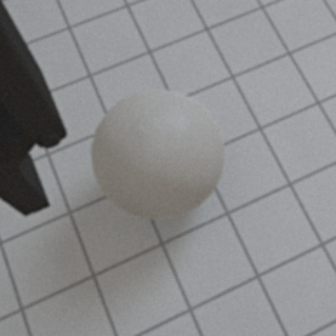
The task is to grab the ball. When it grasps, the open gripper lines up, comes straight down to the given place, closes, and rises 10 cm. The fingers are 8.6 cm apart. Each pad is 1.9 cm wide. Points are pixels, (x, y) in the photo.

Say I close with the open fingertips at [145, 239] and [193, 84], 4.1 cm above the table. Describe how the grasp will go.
It's held firmly, and lifts cleanly.
